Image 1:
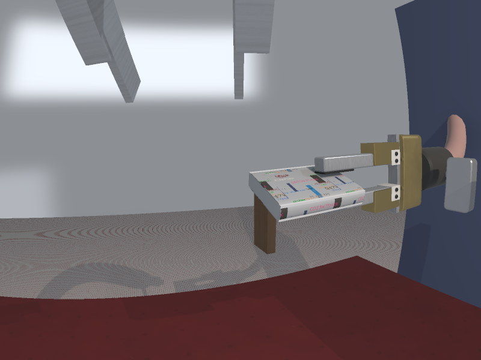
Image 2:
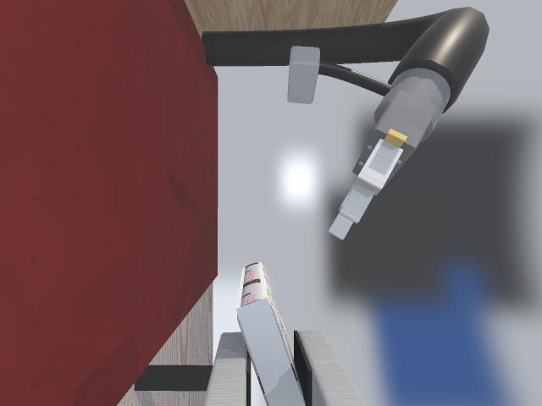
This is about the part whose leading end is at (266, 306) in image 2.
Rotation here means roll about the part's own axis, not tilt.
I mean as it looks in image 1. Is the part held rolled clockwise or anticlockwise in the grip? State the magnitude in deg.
clockwise, 19.4°
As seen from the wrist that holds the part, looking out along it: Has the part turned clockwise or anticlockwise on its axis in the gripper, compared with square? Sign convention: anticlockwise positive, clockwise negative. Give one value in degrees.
19.4
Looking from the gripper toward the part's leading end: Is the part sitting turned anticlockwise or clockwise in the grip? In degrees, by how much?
anticlockwise, 19.4°
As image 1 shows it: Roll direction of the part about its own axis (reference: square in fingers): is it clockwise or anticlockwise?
clockwise
